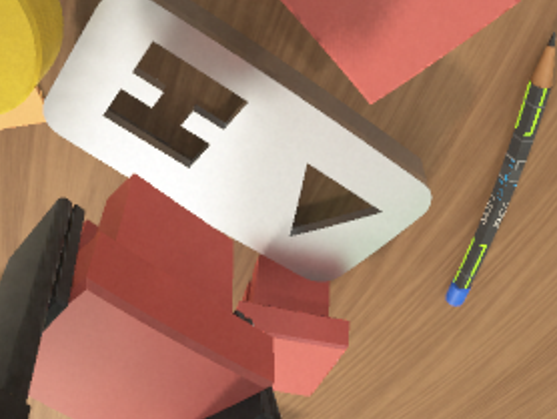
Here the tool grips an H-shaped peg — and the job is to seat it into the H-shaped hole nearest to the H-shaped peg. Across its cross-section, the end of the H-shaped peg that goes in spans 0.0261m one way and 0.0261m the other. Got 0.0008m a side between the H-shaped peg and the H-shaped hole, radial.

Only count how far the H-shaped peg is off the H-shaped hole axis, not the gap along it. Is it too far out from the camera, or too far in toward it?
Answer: Too far out from the camera, 8.7 mm.
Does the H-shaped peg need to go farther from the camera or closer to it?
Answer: Closer to the camera, by 8.7 mm.
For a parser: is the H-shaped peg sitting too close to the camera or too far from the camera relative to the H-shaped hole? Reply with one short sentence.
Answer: It is too far from the camera.
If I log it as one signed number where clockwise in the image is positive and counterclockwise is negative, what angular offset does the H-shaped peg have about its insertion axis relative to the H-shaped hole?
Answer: 7°
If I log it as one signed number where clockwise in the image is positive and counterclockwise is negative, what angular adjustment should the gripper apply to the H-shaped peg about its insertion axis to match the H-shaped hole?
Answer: -7°
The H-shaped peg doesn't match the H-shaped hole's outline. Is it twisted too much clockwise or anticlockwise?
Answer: clockwise
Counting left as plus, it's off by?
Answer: -4.3 mm
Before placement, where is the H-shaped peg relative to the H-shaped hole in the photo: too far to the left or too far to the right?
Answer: It's too far to the right.
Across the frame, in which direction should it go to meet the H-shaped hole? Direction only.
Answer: left
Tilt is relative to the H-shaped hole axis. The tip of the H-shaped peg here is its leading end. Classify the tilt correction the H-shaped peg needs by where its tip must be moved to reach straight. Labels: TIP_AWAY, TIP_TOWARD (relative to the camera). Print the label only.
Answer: TIP_TOWARD
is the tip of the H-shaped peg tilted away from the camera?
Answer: yes
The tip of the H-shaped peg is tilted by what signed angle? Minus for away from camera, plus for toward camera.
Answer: -7°
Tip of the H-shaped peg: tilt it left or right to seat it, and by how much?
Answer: Right by 5°
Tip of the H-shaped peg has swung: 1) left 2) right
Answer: 1
